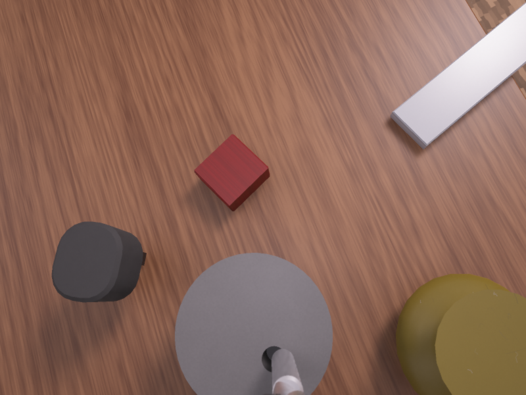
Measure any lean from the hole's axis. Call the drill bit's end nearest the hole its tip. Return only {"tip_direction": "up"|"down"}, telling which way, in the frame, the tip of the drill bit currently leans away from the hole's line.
{"tip_direction": "up"}
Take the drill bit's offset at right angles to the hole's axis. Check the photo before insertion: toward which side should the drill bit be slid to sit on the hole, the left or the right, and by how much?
The left, 3.2 mm
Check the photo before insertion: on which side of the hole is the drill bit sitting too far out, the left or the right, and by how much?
The right, 3.2 mm
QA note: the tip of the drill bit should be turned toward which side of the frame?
Right
